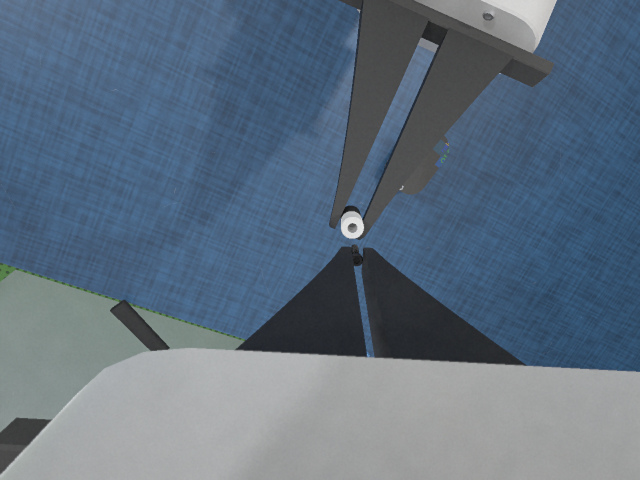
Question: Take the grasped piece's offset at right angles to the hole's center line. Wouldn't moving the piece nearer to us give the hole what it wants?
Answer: Yes
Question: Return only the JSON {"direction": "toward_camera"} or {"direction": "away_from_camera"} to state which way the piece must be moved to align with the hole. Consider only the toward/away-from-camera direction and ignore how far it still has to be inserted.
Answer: {"direction": "toward_camera"}
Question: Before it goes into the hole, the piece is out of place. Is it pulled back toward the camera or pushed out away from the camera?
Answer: Pushed out
